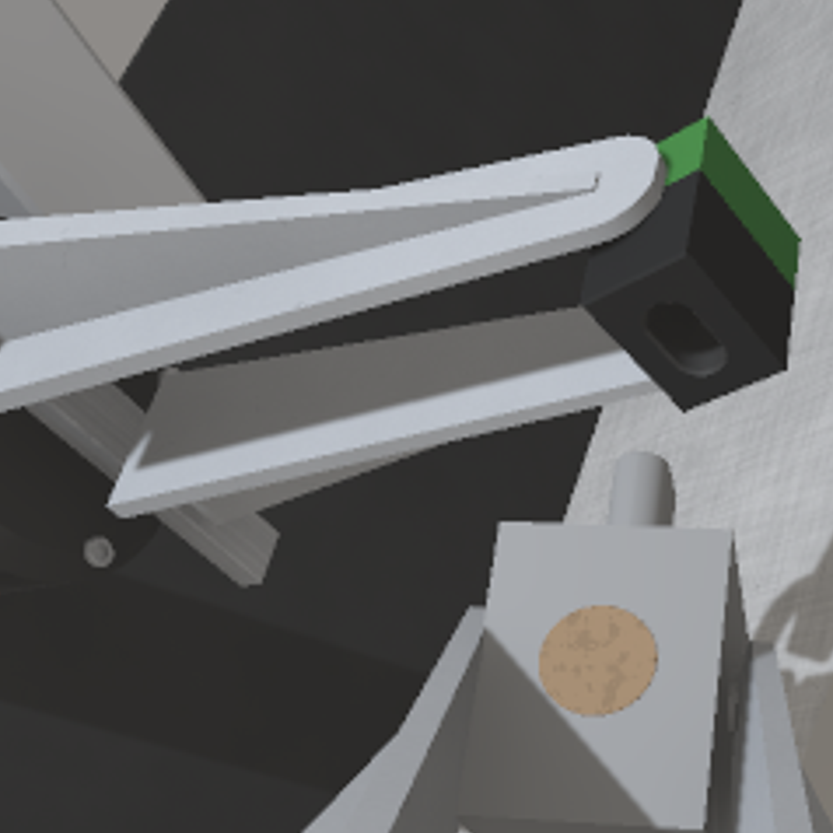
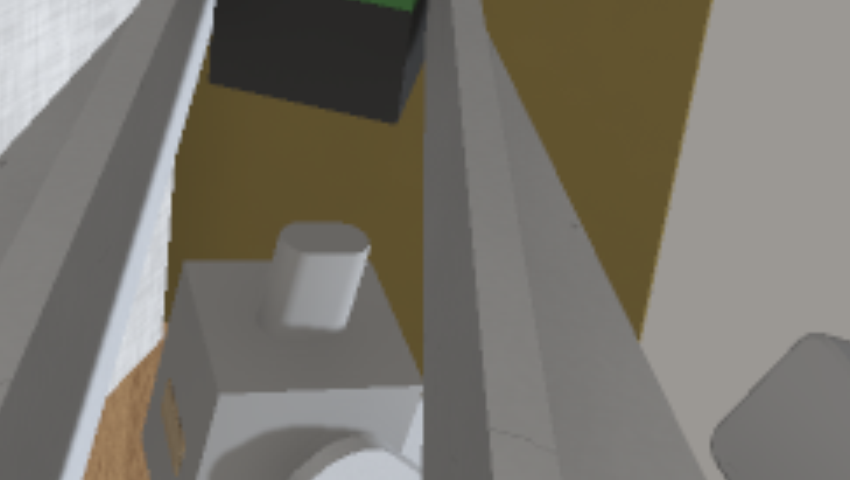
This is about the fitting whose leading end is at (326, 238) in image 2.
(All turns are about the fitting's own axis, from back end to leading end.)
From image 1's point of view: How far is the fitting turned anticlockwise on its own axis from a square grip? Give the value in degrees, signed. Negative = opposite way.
+11
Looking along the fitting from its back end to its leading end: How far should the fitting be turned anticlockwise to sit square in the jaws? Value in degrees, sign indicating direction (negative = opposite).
-11
